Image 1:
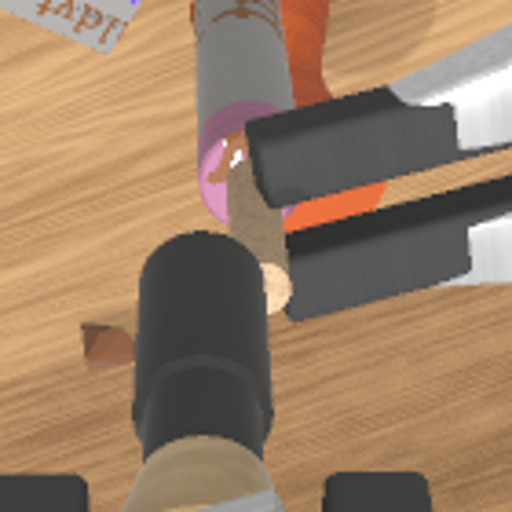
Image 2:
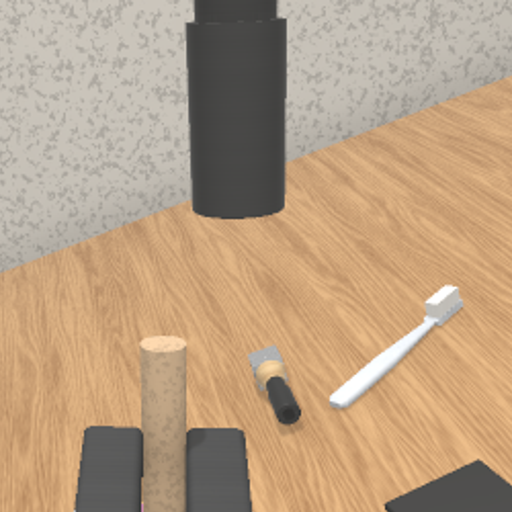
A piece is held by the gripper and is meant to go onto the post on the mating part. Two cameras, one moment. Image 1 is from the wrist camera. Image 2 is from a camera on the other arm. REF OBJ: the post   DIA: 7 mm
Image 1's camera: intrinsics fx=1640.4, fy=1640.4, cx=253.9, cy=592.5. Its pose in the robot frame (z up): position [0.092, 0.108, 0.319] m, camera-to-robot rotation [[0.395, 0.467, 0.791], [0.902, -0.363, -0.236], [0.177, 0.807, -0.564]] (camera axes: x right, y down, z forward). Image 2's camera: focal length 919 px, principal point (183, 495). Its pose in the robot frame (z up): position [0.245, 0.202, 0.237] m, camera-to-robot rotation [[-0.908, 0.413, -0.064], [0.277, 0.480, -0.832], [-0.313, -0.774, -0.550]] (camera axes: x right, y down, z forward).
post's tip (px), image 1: (261, 289)
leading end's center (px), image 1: (202, 286)
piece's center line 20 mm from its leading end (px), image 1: (202, 391)
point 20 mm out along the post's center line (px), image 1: (268, 374)
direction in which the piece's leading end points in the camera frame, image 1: [-0.03, -0.65, 0.76]
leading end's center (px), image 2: (238, 209)
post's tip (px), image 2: (163, 343)
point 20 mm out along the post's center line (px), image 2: (162, 206)
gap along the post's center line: 1.85 cm
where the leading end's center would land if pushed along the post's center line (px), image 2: (234, 331)
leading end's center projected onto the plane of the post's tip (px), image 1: (200, 212)

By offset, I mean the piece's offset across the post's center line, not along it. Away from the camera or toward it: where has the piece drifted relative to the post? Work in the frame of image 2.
Away from it

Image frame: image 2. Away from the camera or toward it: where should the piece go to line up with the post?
Toward it

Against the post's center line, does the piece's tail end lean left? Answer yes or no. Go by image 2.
yes

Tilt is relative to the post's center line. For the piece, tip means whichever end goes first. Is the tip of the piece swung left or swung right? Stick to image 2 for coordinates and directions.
It's swung right.
